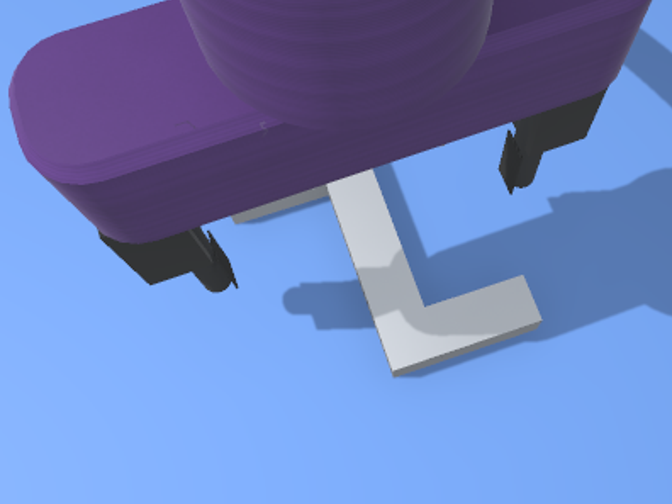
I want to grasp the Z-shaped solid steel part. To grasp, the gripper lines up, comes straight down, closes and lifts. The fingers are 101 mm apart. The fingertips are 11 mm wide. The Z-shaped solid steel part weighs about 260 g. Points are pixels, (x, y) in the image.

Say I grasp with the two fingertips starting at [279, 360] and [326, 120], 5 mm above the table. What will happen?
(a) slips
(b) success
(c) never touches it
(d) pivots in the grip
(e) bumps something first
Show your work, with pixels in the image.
Way in: clear.
The fingers overlap it by 6 mm from their tips.
Width at the pads: 30 mm
Once gripped, the pads press on it head-on.
Weight: about 260 g
Center of mass: [374, 248], 41 mm horizontally from the middle of where it's gripped
The pads can hold that.
Answer: b
